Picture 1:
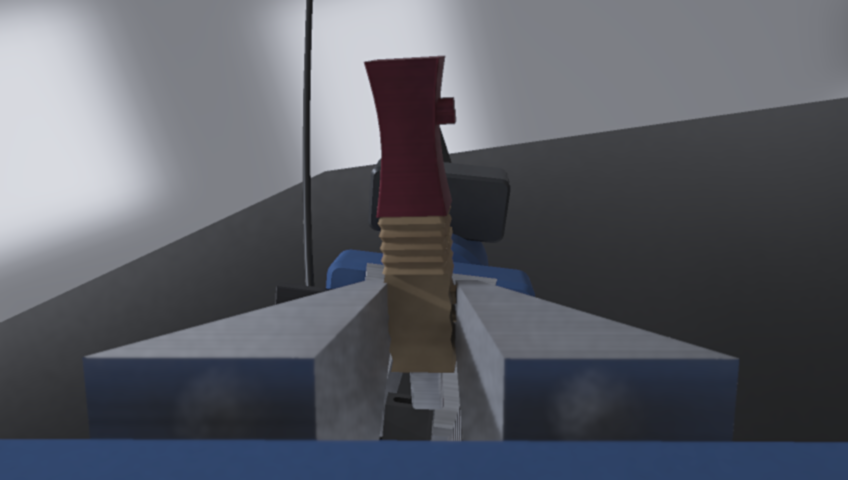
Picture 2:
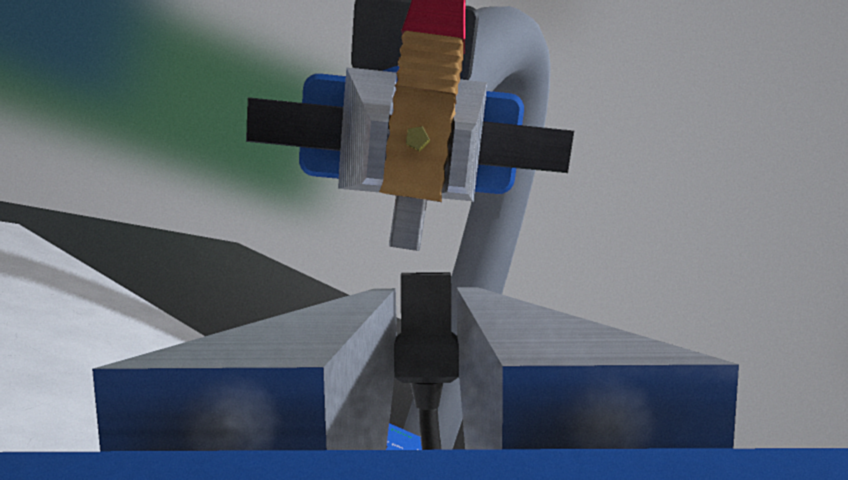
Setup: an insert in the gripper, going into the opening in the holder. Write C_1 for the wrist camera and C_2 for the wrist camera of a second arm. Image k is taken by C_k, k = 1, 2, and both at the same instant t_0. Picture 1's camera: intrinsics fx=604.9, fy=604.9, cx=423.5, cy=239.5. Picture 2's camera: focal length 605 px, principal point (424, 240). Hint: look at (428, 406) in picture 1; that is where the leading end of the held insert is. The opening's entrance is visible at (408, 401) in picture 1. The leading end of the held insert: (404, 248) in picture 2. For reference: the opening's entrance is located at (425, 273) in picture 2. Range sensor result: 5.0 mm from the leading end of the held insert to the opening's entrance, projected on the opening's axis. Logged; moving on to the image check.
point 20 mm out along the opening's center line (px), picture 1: (415, 330)
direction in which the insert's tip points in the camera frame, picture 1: [0.06, 0.95, 0.31]
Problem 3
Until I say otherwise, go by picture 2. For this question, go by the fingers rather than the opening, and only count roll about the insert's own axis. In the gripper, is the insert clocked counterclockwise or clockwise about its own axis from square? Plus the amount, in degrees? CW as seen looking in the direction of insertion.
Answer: clockwise, 7 degrees
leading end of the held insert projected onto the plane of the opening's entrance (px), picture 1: (426, 424)
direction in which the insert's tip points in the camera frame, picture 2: [-0.15, 0.99, 0.05]
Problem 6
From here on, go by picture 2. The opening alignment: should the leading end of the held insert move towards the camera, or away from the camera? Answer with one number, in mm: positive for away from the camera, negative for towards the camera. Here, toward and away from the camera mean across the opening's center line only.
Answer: -9
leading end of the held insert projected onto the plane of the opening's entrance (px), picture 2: (404, 269)
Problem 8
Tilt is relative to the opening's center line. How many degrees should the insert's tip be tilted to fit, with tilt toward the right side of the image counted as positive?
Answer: 9°
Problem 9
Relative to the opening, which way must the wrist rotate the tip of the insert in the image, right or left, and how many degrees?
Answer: Right, 9 degrees
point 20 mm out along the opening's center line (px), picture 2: (424, 183)
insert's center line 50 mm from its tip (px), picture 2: (435, 37)
